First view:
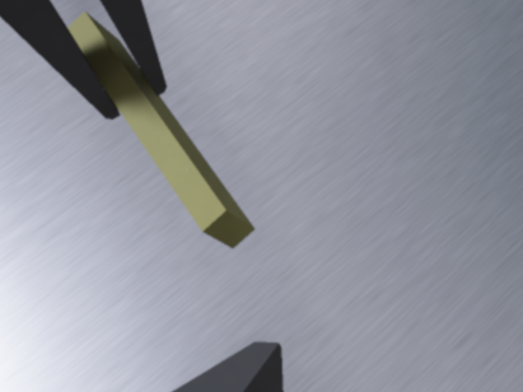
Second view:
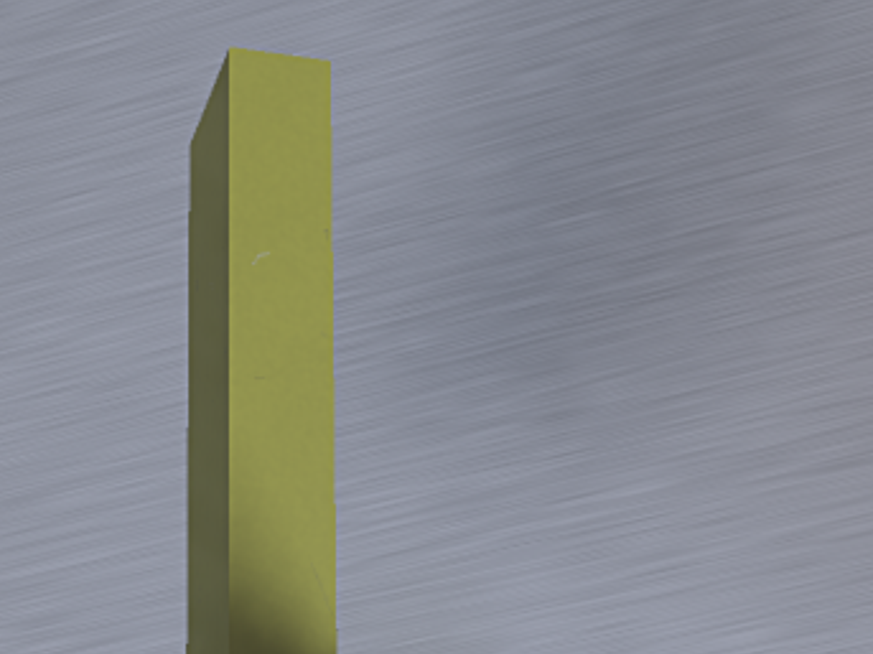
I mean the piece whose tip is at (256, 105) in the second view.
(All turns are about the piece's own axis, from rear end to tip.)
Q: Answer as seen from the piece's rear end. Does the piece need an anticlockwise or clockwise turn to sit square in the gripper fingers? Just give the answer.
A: anticlockwise
